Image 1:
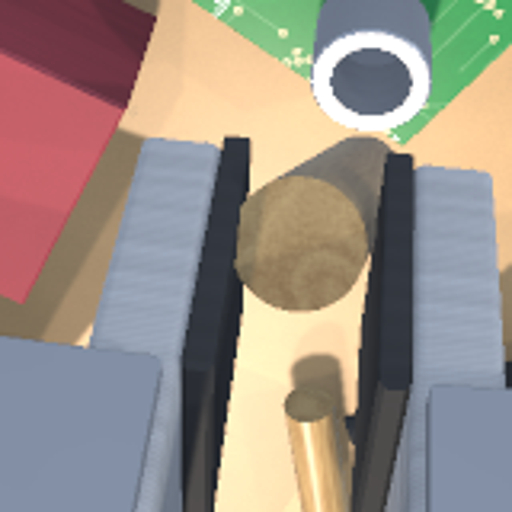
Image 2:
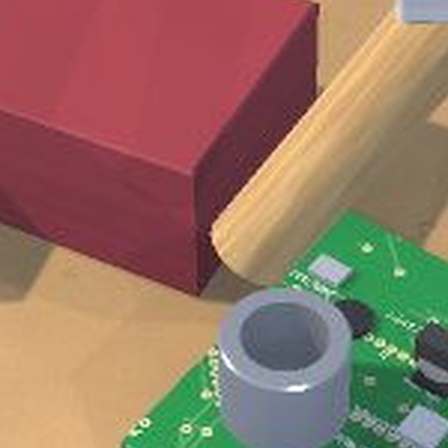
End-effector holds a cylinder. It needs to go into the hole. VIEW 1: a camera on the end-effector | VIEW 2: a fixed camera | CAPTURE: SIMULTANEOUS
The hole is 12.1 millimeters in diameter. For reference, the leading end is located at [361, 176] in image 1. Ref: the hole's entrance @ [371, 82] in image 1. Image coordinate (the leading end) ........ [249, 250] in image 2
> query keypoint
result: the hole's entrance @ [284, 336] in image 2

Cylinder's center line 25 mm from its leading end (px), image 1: [345, 194]
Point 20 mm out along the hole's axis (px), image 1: [367, 165]
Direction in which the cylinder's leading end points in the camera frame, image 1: [0.10, -0.05, 0.99]
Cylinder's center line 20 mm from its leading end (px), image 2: [337, 148]
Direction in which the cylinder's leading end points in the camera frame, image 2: [-0.49, 0.65, 0.58]
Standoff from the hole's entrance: 16.5 mm
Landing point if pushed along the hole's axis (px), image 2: [249, 332]
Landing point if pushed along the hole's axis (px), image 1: [365, 108]
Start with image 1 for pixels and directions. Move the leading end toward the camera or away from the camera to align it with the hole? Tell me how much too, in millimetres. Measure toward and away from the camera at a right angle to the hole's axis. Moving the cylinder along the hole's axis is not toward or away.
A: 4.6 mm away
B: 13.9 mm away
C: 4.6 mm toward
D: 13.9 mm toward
C
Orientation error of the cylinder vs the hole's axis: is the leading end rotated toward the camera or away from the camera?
Away
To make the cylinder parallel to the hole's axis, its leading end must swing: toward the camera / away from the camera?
Toward
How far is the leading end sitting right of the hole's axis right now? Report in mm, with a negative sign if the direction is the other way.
-0.7
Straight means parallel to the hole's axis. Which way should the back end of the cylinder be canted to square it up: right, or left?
It should be canted right.
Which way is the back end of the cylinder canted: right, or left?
It's canted left.
